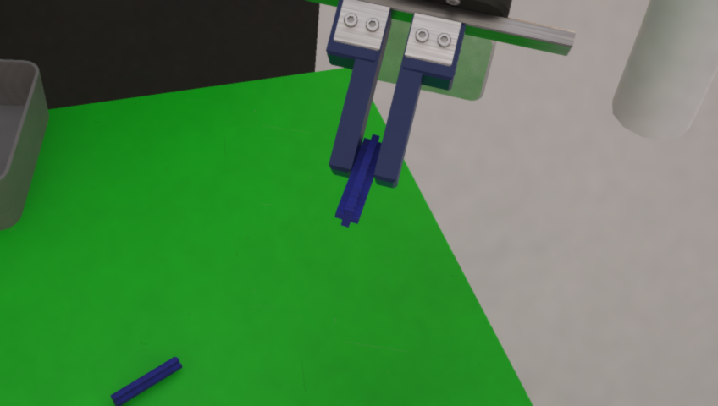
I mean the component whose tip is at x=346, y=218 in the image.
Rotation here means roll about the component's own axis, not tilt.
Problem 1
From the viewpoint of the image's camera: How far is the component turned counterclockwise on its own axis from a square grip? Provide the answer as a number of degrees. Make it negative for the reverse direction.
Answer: -4.4
